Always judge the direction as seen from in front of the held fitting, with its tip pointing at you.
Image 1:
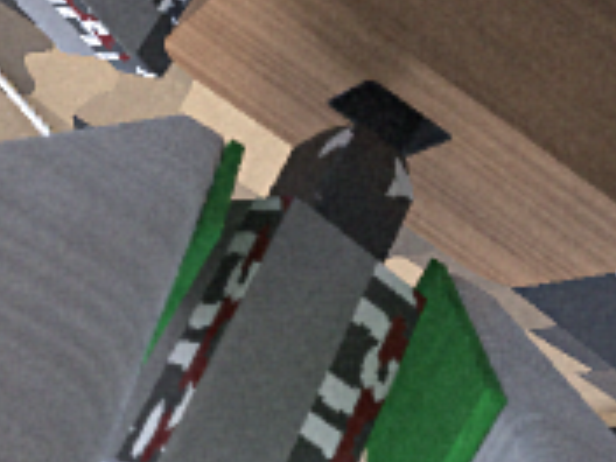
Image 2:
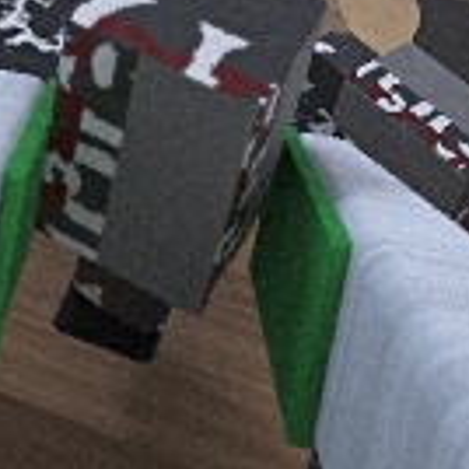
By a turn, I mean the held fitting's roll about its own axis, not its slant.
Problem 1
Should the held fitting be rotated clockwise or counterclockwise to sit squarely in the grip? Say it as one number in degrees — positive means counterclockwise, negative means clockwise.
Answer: -21
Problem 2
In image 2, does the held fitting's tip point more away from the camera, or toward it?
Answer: Away
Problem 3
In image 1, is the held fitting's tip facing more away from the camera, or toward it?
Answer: Away
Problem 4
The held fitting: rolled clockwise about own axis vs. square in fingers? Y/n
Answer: No
